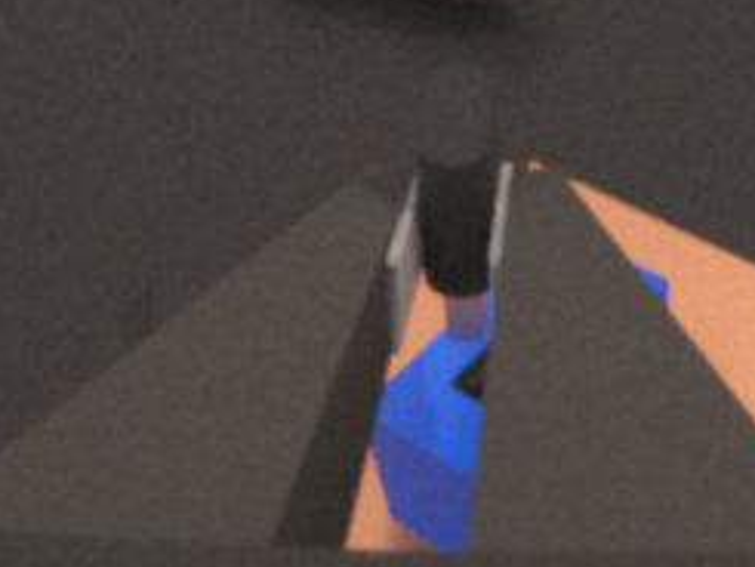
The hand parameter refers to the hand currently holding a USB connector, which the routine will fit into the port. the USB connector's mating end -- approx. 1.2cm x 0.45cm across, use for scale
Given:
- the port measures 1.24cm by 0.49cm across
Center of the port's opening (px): x=499, y=361
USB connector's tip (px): x=467, y=303
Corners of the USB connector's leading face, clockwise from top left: x=451, y=264, x=487, y=265, x=484, y=342, x=446, y=342
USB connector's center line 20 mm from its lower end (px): x=460, y=190
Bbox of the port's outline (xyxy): [452, 321, 545, 402]
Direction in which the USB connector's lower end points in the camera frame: [0.00, 0.72, 0.69]
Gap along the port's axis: 10 mm
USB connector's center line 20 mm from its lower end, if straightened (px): x=447, y=183
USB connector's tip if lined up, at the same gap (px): x=490, y=308
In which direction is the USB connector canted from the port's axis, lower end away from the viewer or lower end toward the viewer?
Away
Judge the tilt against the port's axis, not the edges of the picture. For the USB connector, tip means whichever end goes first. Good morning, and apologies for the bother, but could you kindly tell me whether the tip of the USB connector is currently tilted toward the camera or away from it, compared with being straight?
Away
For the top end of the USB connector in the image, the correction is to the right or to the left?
left
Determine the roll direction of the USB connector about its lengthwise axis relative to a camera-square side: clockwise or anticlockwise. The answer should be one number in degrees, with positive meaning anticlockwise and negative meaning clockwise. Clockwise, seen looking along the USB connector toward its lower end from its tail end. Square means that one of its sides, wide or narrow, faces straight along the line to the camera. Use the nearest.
-5
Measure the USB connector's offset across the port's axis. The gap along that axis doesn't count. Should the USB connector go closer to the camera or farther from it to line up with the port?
Closer
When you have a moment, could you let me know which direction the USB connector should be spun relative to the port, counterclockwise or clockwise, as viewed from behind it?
Clockwise
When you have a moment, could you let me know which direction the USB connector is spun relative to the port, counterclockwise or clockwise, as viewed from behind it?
Counterclockwise
